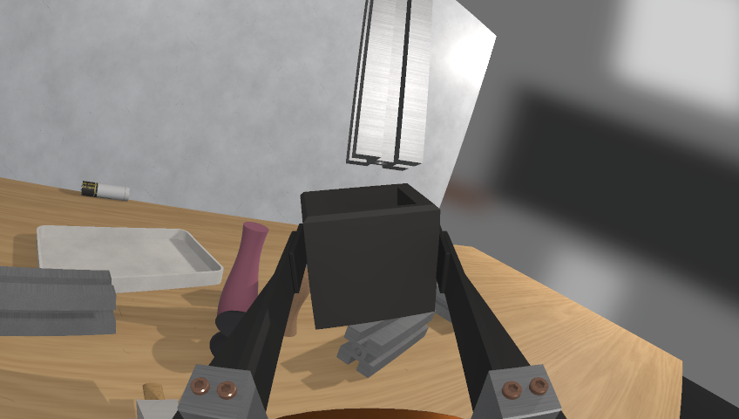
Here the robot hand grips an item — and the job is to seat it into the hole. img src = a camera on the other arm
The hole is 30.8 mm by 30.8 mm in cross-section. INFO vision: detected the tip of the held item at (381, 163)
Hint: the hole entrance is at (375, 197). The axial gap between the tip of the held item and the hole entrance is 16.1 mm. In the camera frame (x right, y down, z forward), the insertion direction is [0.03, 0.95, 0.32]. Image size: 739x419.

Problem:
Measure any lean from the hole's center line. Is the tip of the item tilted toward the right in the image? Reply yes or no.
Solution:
no

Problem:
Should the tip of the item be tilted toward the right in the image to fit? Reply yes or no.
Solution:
yes

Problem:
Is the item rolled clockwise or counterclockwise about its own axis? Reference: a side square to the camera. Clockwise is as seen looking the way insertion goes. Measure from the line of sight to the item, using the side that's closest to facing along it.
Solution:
Counterclockwise

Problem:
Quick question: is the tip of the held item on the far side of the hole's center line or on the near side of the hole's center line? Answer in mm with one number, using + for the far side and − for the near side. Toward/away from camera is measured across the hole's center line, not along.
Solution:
1.9

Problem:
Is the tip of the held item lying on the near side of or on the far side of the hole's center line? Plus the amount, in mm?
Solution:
1.9 mm to the far side

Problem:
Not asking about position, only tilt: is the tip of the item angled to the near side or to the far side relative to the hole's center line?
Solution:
Near side

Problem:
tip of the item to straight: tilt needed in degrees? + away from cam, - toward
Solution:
+21°

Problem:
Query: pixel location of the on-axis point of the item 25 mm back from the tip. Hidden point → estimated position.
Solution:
(386, 112)

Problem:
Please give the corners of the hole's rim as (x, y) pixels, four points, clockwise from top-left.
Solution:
(339, 191), (397, 186), (416, 203), (348, 210)

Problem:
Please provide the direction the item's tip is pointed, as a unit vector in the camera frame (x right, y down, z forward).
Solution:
[-0.10, 0.99, -0.03]

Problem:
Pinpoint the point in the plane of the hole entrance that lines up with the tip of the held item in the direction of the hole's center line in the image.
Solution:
(382, 196)
